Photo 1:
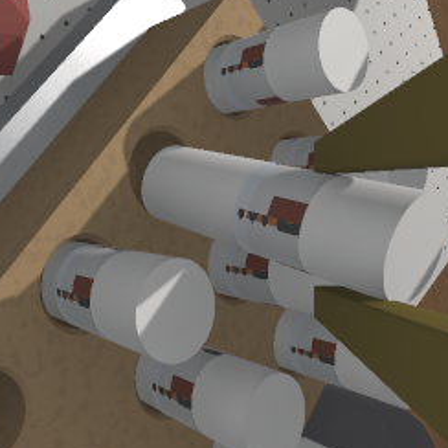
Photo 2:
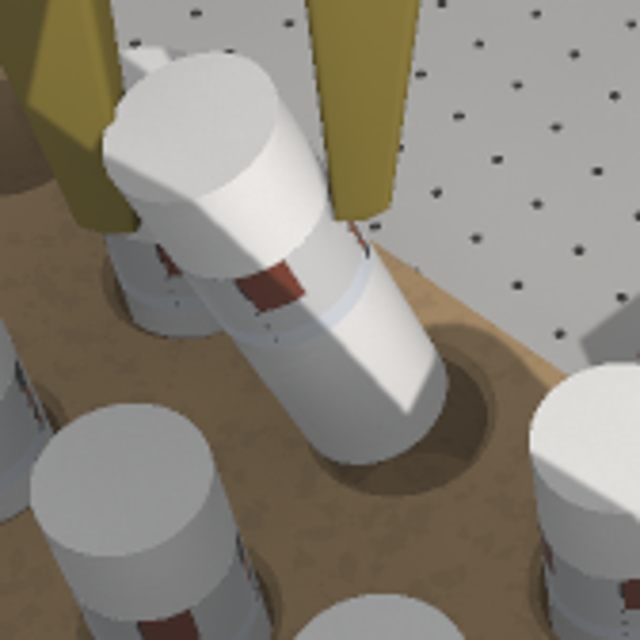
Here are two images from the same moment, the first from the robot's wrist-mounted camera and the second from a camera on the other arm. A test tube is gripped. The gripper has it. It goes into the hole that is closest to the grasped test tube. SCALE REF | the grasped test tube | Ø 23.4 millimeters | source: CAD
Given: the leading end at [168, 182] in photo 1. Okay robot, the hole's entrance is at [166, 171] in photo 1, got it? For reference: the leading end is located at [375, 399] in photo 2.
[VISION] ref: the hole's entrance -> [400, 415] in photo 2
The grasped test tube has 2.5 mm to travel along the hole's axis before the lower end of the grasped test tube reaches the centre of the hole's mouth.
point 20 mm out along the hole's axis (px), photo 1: [216, 168]
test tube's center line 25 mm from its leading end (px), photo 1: [235, 200]
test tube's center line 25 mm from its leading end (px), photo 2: [314, 310]
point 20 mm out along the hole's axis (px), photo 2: [384, 336]
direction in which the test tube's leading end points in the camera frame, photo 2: [0.22, 0.49, 0.84]
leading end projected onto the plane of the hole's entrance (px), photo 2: [377, 408]
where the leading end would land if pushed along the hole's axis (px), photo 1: [162, 182]
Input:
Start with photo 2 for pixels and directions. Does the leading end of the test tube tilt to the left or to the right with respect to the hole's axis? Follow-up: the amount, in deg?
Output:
13° right
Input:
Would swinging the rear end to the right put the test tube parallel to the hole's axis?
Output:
yes
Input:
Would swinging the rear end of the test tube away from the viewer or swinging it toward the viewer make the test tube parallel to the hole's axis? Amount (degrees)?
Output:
0°
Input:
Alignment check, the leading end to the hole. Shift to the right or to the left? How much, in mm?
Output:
3 mm right
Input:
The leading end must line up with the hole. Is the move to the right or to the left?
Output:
right
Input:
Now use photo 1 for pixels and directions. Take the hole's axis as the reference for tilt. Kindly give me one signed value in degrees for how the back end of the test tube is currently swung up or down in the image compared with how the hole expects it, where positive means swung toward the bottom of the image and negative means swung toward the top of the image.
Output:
+13°
